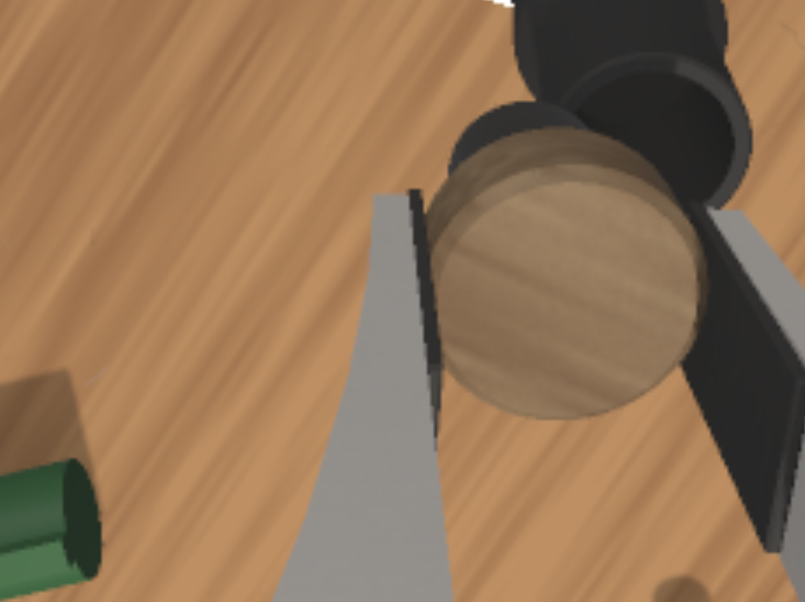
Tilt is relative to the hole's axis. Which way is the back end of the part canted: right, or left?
It's canted right.
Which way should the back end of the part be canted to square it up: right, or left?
It should be canted left.
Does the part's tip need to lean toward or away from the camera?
It needs to lean toward the camera.
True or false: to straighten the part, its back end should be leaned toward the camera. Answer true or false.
false
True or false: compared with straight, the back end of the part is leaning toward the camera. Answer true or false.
true
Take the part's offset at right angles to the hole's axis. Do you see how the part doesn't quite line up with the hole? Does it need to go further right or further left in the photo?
It needs to go further right.
